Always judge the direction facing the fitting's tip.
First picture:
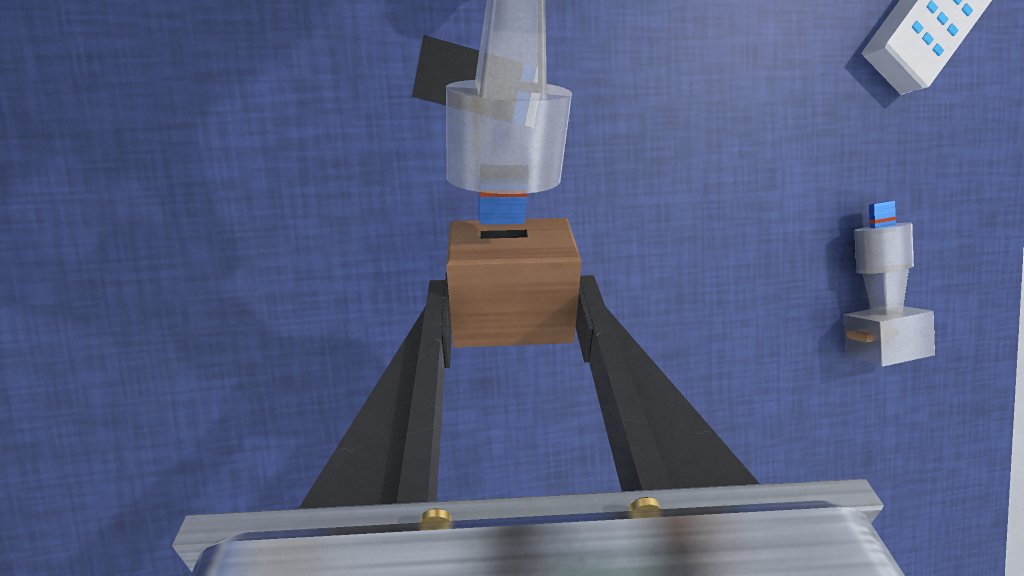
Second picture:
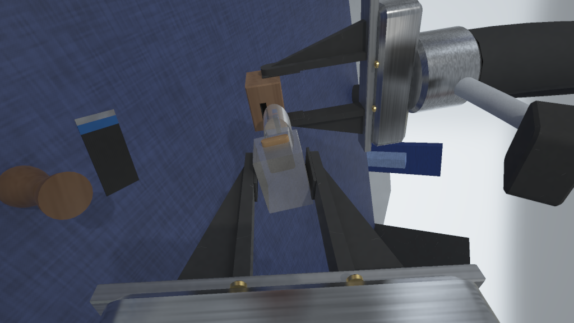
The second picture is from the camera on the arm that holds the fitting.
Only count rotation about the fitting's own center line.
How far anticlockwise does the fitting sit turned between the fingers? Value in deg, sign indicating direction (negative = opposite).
-13
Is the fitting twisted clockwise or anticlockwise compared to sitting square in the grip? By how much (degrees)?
13° clockwise
